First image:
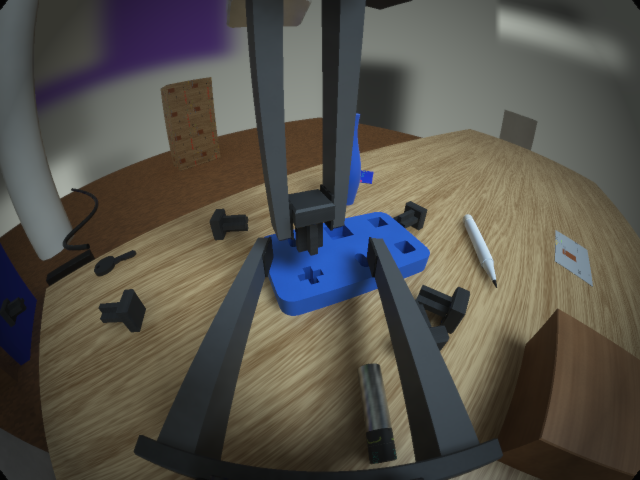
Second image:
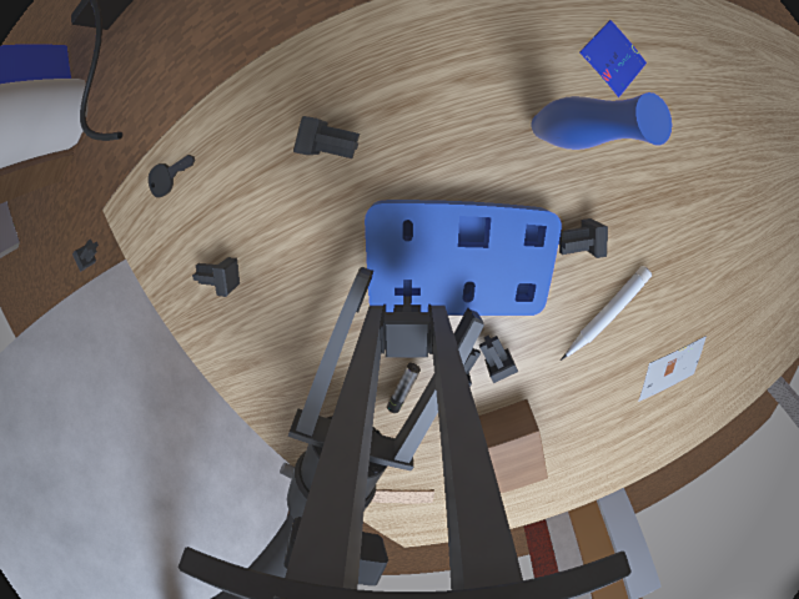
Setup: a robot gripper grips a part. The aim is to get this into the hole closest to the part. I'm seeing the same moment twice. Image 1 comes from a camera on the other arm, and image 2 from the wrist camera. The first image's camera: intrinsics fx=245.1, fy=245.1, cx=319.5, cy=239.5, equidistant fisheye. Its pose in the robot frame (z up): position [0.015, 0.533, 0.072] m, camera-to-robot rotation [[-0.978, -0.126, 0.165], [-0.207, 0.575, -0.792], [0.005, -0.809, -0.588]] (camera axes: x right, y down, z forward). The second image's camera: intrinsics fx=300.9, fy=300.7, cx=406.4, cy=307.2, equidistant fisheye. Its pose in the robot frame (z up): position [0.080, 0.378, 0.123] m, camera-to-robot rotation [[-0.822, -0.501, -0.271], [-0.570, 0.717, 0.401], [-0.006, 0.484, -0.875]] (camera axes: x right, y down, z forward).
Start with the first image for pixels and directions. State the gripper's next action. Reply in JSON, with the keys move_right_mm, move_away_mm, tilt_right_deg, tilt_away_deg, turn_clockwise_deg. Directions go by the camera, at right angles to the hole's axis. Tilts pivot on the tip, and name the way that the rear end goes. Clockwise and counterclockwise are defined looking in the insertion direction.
{"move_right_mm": 0.1, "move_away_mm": -0.4, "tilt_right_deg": 0, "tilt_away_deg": 0, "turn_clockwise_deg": 0}
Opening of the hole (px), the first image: [310, 275]
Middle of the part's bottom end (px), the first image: [309, 247]
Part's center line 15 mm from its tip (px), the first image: [308, 222]
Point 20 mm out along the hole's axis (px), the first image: [309, 246]
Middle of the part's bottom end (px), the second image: [407, 308]
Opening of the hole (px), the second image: [407, 291]
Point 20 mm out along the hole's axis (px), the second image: [407, 309]
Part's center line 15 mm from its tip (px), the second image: [407, 324]
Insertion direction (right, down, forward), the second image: [0.01, -0.48, 0.87]
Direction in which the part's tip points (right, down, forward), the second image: [0.01, -0.48, 0.87]
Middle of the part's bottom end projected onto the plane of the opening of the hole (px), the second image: [407, 290]
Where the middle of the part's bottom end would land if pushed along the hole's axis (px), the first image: [310, 274]
